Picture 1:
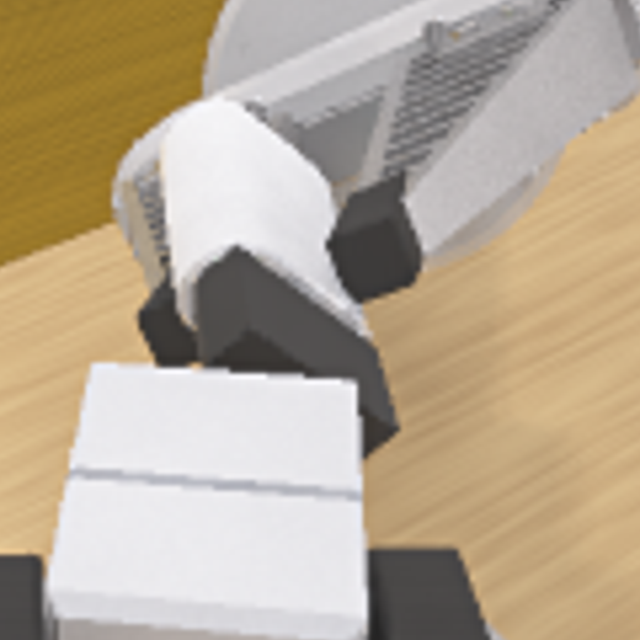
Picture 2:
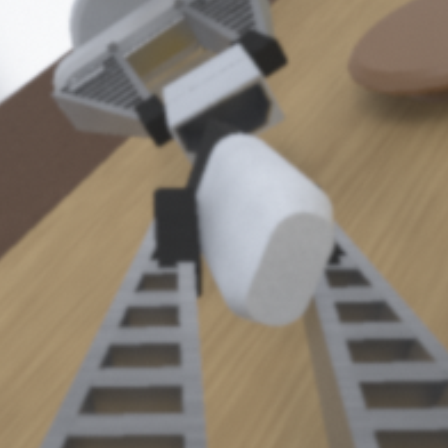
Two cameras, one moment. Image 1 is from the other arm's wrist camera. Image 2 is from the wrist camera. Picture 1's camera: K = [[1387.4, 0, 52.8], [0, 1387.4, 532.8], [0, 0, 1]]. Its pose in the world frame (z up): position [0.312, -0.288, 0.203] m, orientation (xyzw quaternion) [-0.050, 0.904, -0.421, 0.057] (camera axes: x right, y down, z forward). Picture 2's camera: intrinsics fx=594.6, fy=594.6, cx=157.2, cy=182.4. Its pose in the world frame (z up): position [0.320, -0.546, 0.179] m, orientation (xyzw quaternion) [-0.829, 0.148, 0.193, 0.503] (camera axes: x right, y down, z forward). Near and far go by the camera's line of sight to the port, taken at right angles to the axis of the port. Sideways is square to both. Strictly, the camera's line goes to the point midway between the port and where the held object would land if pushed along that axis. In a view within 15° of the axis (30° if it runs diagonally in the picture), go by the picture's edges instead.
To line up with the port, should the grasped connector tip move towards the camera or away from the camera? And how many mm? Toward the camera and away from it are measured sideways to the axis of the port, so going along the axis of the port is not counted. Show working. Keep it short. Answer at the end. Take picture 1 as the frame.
Picture 1: tip at (292, 411), port at (217, 427)
Picture 2: tip at (213, 169), port at (227, 123)
Let g be the gap along the axis, d the offset away from picture 1's camera, and s the offset to the right in picture 1
s ≈ 7.8 mm
In picture 1 it looks 2.4 mm out along the axis: 0.6 g - 0.8 d + 0.04 s = 2.4
In picture 2 it looks 9.0 mm out along the axis: 0.37 g + 0.93 d + 0.06 s = 9.0
Solving: g = 10.3 mm, d = 5.1 mm
=> 5.1 mm towards

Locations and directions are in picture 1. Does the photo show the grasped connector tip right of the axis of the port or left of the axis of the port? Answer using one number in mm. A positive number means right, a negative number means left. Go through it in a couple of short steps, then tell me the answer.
Tip at (292, 411), port at (217, 427)
Gap along the axis ≈ 10.2 mm
Pushed straight in, it lands at (291, 469)
Its miss has a component of 76.0 px right
Scale that way ≈ 9.7 px/mm
Offset = 76.0 / 9.7 = 7.8 mm
=> 7.8

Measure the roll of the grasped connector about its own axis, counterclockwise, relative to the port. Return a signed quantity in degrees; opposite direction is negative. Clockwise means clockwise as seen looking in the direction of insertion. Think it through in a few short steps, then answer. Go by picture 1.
Across its tip, its midline runs from (258, 440) to (328, 381)
Matched to the port, that would run from (287, 448) to (298, 373)
So it's rolled about 39° counterclockwise
=> 39

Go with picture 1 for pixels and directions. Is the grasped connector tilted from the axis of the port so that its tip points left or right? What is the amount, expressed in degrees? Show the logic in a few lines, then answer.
Tip at (292, 411)
50 mm back along its center line: (244, 174)
If it were straight, that would be at (295, 195)
The difference has a component of 52.0 px left
At about 7.41 px/mm, that's 52.0 / 7.41 = 7.0 mm
Its rear end leans asin(7.0 / 50) = 8° that way, so its tip points right
=> 8° right

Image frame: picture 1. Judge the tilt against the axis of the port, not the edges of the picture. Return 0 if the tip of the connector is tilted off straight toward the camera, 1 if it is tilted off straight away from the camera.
1

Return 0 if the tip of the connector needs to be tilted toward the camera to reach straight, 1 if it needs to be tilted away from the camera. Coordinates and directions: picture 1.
0
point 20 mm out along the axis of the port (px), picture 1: (226, 322)
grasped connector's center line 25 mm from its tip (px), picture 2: (240, 205)
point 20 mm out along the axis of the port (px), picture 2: (240, 153)
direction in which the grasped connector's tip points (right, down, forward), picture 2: [-0.13, -0.31, 0.94]
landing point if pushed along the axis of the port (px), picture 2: (208, 153)
